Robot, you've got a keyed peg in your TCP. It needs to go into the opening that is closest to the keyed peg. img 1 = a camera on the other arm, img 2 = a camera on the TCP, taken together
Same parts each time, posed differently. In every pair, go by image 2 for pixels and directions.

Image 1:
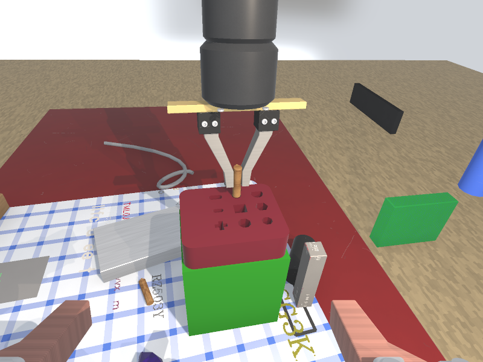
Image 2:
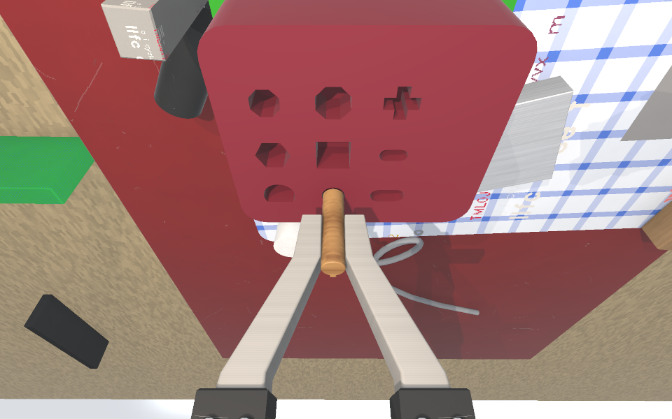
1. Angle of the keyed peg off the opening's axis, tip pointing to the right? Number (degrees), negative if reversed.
0

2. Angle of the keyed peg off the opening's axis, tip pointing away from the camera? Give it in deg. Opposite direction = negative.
0
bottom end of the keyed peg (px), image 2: (333, 196)
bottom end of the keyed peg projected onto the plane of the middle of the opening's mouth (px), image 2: (333, 195)

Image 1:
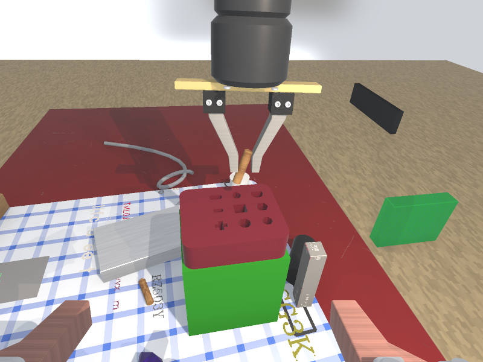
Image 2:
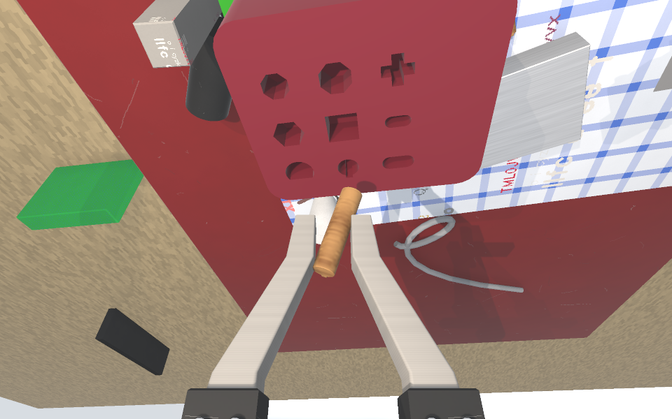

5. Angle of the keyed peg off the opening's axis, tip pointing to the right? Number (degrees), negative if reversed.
+19

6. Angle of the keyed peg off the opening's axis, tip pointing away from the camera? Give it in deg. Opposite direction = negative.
-11
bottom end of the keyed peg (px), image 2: (352, 193)
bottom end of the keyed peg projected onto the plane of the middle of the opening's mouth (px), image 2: (350, 161)

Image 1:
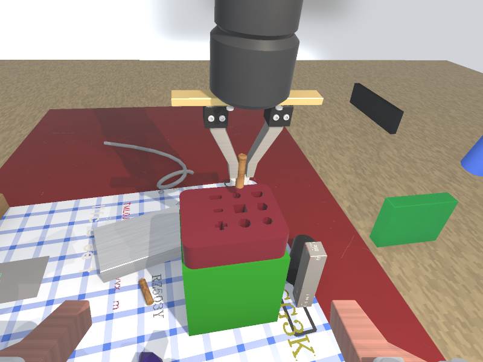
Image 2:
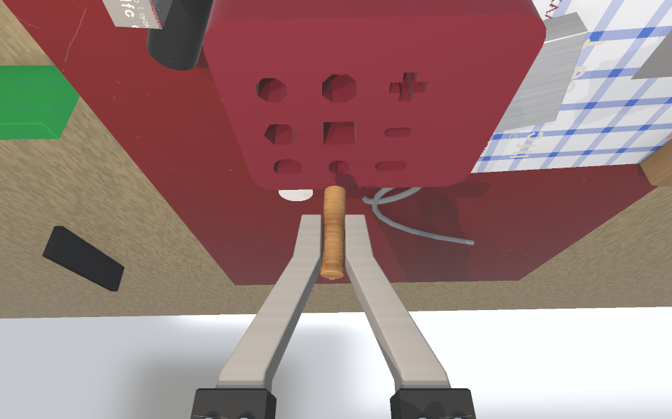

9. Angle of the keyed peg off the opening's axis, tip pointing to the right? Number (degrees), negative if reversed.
+3

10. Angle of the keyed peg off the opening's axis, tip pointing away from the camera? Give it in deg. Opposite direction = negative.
-2
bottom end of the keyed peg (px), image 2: (335, 191)
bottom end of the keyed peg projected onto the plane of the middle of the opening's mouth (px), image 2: (334, 163)

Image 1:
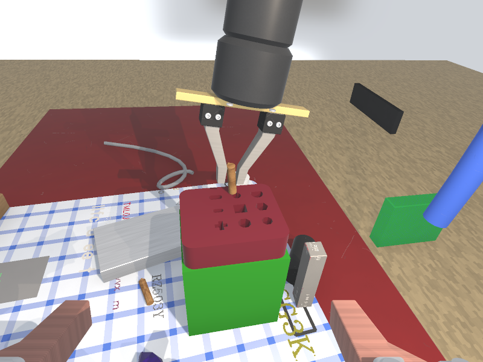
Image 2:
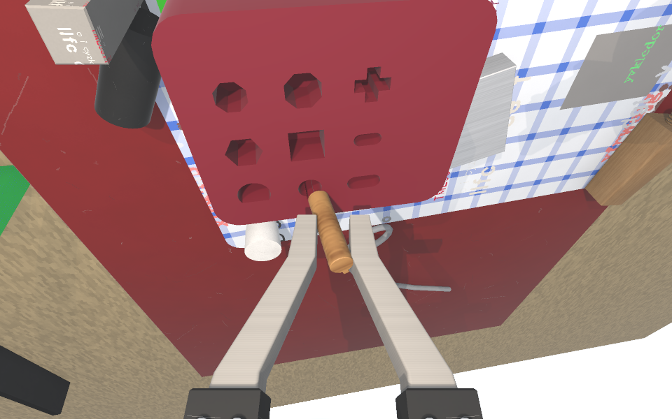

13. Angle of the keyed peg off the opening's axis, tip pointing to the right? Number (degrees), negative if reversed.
-6

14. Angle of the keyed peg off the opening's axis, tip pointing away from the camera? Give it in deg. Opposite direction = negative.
+3
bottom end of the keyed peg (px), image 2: (318, 198)
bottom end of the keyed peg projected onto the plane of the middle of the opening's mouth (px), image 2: (317, 196)
